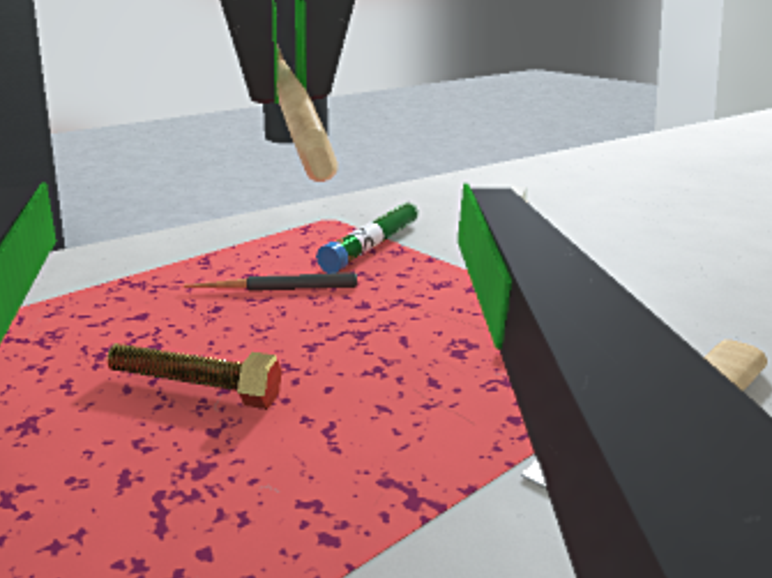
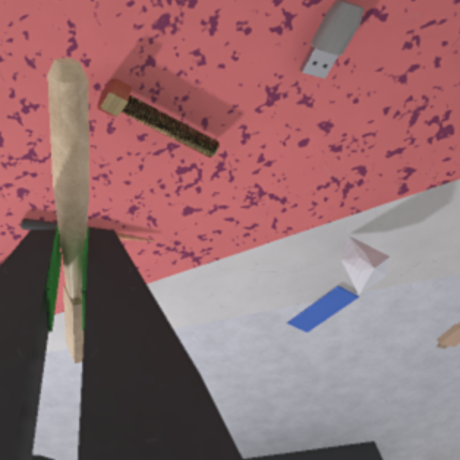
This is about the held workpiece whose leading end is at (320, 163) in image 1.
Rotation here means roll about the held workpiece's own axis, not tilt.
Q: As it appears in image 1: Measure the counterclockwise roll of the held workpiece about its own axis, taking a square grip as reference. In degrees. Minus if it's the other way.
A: 19
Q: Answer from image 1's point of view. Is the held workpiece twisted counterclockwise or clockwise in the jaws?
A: counterclockwise
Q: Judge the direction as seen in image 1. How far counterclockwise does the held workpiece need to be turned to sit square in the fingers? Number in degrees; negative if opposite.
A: -19
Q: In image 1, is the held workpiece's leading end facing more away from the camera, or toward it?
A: toward
